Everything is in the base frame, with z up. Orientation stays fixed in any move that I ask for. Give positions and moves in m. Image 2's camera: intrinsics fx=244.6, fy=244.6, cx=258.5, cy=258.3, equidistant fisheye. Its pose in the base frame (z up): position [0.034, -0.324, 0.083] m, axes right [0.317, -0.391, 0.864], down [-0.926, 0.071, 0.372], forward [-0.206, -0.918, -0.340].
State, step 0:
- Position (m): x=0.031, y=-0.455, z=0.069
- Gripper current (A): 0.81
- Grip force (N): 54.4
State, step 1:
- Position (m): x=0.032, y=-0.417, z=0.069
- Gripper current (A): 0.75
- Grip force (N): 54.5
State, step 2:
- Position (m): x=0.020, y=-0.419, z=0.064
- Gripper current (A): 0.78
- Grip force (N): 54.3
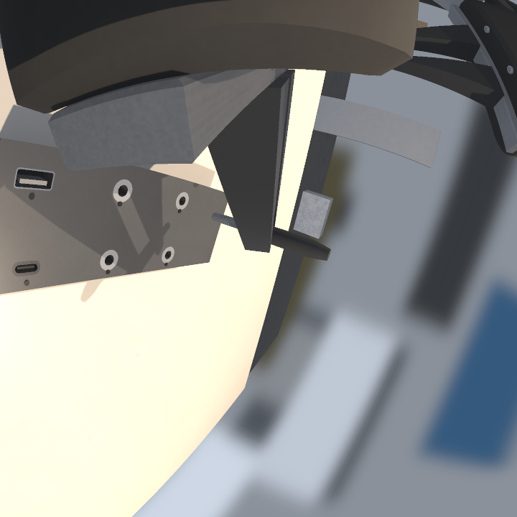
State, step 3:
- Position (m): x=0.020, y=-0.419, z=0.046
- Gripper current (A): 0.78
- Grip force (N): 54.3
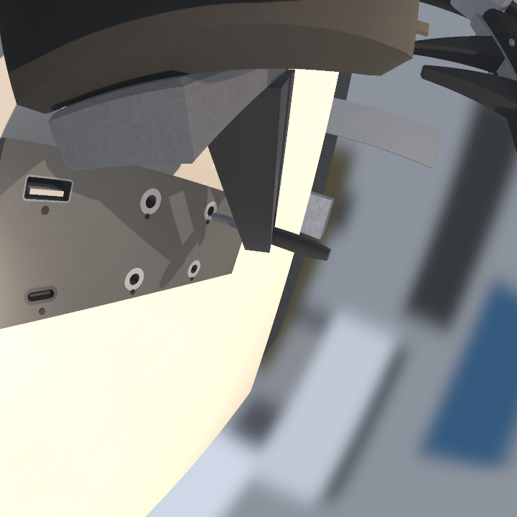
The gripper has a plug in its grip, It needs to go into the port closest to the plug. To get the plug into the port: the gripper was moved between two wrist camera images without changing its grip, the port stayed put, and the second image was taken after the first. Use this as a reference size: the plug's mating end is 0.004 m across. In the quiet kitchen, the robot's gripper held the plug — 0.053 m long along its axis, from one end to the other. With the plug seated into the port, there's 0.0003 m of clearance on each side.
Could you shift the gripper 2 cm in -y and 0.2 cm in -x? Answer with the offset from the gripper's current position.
x=-0.002, y=-0.020, z=0.000
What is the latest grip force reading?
54.3 N
